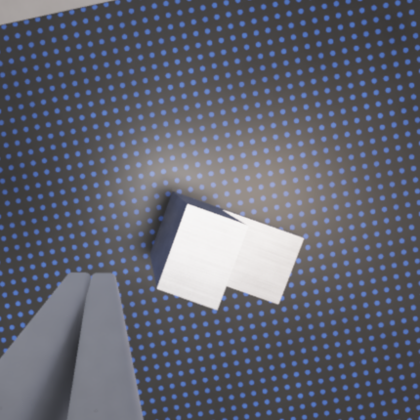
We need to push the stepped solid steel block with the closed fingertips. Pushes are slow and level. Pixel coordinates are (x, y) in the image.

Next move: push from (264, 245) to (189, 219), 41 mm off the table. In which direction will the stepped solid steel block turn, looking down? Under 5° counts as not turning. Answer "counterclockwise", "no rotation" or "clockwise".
counterclockwise
